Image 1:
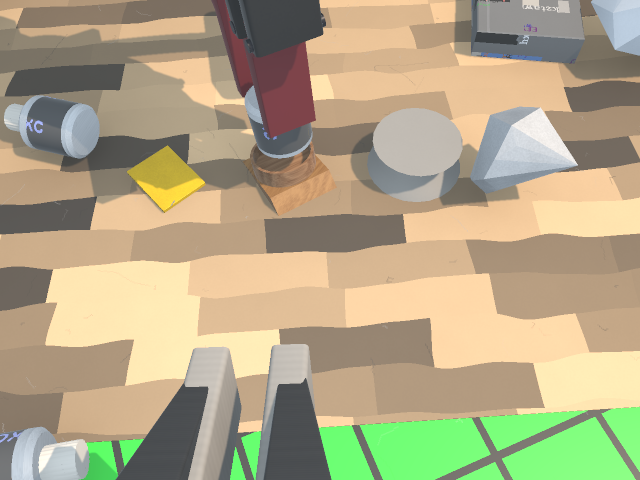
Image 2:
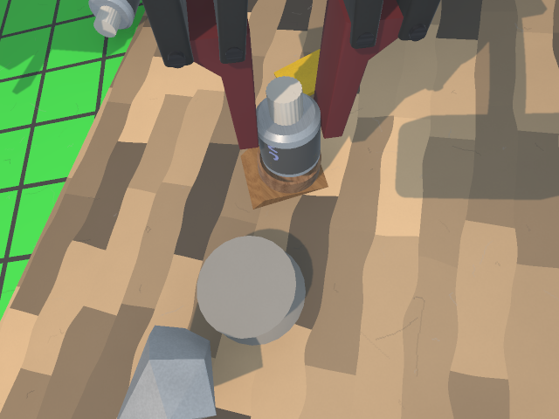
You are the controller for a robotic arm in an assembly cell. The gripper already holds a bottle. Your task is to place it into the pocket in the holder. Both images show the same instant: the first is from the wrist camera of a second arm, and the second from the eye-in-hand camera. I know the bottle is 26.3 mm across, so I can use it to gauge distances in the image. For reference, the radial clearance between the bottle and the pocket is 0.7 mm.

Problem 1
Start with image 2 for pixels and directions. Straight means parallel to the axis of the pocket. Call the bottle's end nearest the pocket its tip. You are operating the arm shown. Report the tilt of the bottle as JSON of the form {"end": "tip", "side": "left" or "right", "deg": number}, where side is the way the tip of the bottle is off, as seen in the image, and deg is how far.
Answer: {"end": "tip", "side": "right", "deg": 6}
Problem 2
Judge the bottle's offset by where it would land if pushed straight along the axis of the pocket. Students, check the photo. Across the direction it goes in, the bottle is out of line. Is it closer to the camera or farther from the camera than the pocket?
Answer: Closer
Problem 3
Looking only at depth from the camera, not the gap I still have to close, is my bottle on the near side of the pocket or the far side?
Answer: It's on the near side.
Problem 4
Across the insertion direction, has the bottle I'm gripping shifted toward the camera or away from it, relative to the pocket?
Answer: It has shifted toward the camera.
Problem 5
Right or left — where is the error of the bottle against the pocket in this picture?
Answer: Right
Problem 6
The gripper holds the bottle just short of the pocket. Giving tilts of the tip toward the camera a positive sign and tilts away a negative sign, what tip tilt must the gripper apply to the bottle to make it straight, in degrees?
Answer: -2°
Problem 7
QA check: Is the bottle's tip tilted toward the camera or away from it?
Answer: The tip is tilted 2° toward the camera.
